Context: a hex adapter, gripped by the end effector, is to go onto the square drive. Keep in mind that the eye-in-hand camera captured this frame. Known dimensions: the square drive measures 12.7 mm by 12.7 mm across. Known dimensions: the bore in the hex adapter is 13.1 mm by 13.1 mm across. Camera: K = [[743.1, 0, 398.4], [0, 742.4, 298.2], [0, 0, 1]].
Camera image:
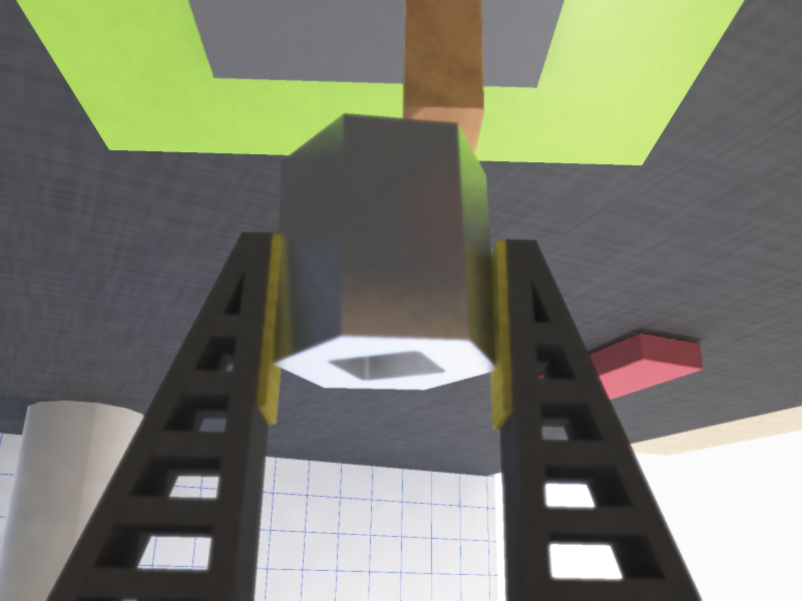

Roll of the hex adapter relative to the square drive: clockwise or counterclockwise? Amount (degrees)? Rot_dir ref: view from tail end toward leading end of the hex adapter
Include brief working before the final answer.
Across its leading end, its midline runs from [305, 182] to [472, 149]
Matched to the square drive, that would run from [296, 166] to [475, 166]
So it's rolled about 22° counterclockwise
Final answer: Counterclockwise, 22°

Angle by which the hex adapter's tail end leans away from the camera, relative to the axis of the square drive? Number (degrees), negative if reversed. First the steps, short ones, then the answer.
Leading end at [386, 166]
30 mm back along its center line: [388, 359]
If it were straight, that would be at [380, 358]
The difference has a component of 1.9 px away from the camera
At about 2.11 px/mm, that's 1.9 / 2.11 = 0.9 mm
Its tail end leans asin(0.9 / 30) = 2° that way, so its leading end points toward the camera
Final answer: +2

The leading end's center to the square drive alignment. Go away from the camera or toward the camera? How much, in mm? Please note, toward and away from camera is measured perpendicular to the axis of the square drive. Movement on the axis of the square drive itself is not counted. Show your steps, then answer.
Leading end at [386, 166], square drive at [441, 130]
Gap along the axis ≈ 10.8 mm
Pushed straight on, it lands at [387, 106]
Its miss has a component of 23.7 px toward the camera
Scale that way ≈ 3.68 px/mm
Offset = 23.7 / 3.68 = 6.4 mm
Final answer: Away, 6.4 mm

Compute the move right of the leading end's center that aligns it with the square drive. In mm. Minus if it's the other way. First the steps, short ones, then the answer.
Leading end at [386, 166], square drive at [441, 130]
Gap along the axis ≈ 10.8 mm
Pushed straight on, it lands at [387, 106]
Its miss has a component of 53.9 px left
Scale that way ≈ 6.27 px/mm
Offset = 53.9 / 6.27 = 8.6 mm
Final answer: +8.6

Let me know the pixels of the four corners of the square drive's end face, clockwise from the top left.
[403, 106], [485, 108], [475, 153], [401, 150]

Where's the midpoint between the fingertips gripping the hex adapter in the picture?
[389, 252]

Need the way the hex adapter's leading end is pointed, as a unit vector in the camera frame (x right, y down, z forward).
[-0.02, -0.94, 0.33]

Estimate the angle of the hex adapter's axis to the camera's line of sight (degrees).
60°

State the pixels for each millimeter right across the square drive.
6.1
